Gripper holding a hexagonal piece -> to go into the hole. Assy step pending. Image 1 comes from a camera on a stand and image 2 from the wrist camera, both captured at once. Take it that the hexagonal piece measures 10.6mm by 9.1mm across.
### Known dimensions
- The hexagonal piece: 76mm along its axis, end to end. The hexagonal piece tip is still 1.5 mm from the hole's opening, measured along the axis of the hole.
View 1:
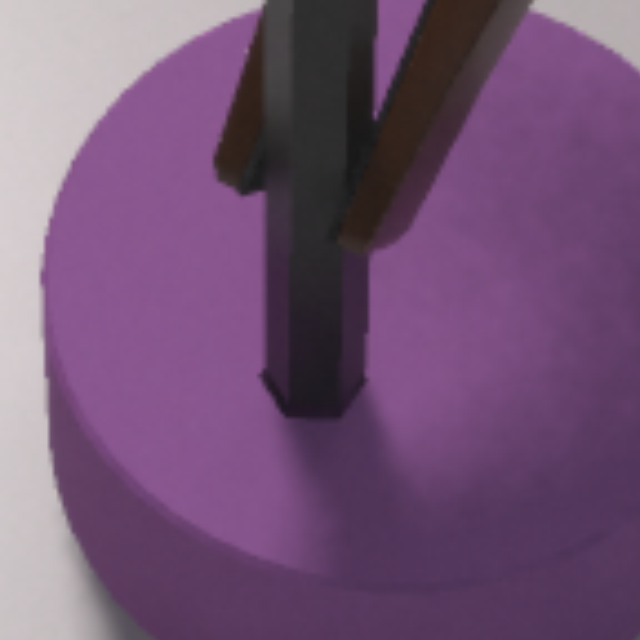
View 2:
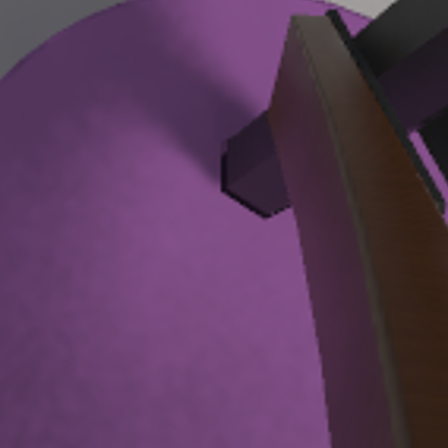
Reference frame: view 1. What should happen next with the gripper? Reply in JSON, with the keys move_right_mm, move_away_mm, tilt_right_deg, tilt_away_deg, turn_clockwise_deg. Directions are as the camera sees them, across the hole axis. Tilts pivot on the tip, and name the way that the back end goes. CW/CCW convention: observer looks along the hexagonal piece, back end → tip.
{"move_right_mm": -0.2, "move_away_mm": -0.1, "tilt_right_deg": 0, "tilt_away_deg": 0, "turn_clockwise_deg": 0}
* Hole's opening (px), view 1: [313, 377]
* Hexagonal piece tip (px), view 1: [315, 369]
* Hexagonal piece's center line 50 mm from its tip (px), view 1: [319, 93]
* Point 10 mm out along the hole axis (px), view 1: [314, 326]
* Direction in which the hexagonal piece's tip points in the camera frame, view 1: [-0.02, 0.41, 0.91]
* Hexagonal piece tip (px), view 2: [267, 169]
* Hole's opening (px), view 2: [264, 170]
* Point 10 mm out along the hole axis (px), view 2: [292, 150]
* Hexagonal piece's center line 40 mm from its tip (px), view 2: [405, 70]
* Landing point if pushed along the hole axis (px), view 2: [263, 172]
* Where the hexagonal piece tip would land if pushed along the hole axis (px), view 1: [315, 376]

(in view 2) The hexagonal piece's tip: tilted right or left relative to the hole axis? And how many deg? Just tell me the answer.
0°
